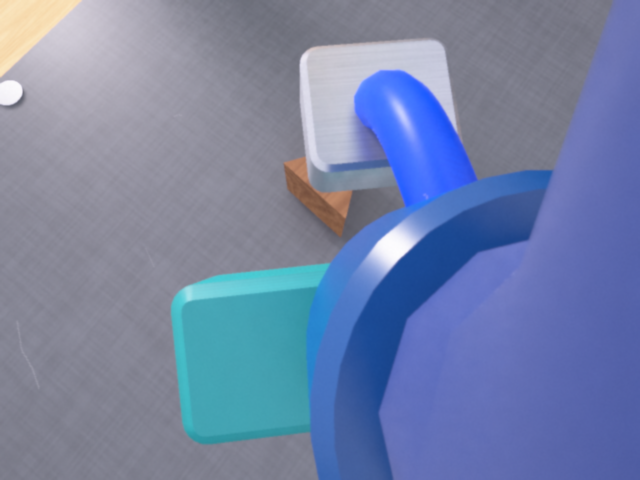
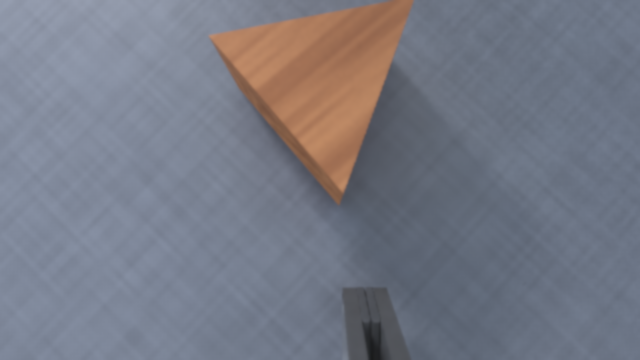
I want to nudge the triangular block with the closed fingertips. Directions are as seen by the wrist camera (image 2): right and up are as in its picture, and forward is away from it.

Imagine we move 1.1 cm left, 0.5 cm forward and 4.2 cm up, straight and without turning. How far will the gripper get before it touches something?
About 2.5 cm

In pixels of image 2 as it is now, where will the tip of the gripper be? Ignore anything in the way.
[324, 163]

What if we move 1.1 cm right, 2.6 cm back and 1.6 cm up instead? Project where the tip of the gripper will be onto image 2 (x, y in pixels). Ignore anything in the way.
[422, 274]

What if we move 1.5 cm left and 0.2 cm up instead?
[310, 310]
